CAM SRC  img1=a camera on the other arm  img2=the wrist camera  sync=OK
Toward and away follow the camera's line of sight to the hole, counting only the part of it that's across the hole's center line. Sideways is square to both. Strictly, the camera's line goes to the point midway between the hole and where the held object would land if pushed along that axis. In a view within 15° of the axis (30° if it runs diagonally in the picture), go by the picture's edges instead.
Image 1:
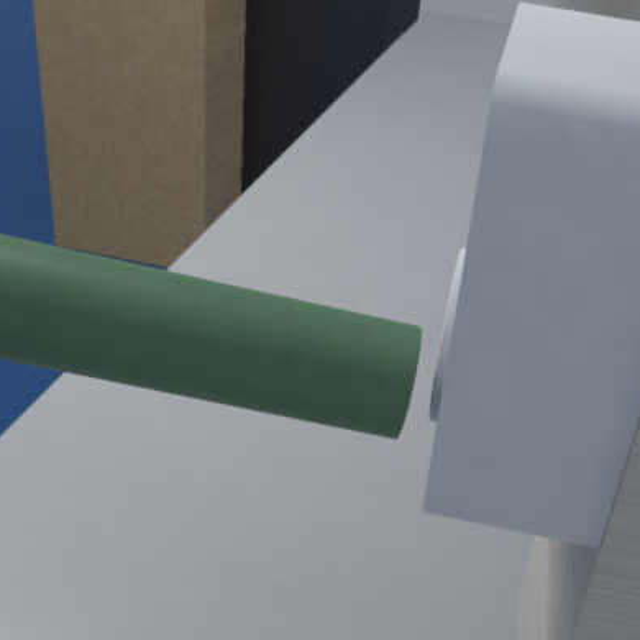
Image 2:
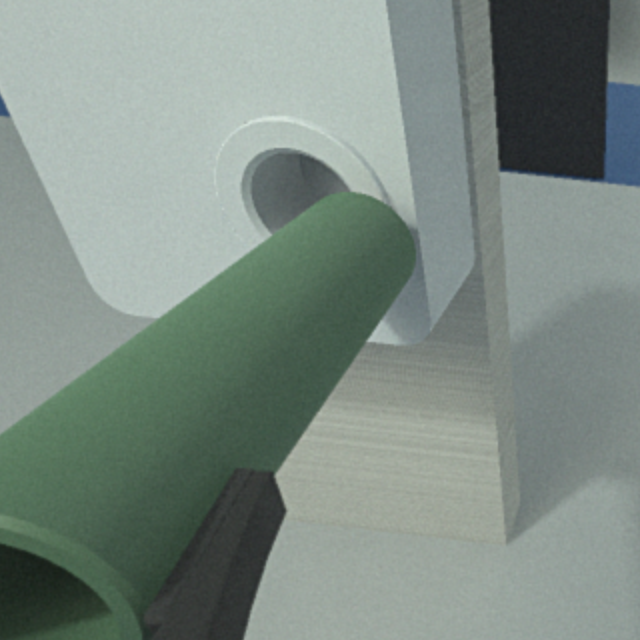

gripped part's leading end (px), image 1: (407, 382)
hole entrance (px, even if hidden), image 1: (445, 333)
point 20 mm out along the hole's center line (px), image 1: (363, 317)
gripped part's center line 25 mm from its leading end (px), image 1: (297, 358)
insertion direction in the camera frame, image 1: [0.98, 0.18, -0.06]
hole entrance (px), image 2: (303, 210)
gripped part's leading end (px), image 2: (359, 247)
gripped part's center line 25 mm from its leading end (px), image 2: (322, 286)
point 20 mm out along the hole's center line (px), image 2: (258, 246)
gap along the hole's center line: 0.59 cm
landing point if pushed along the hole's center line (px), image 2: (370, 237)
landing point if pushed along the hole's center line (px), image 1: (433, 387)
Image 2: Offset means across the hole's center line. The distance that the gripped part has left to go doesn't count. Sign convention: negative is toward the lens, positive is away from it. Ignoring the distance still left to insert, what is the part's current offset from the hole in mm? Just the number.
-8.2
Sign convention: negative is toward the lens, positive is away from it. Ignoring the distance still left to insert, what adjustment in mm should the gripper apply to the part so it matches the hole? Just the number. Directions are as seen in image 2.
8.2
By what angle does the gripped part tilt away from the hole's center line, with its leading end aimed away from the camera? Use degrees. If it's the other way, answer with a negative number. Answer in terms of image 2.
10
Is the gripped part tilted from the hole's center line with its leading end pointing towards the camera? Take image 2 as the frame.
no
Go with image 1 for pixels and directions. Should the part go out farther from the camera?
Yes
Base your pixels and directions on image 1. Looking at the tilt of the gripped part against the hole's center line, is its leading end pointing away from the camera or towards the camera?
away
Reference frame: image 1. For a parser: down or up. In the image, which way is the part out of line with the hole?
down
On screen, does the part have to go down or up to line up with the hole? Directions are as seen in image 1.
Up
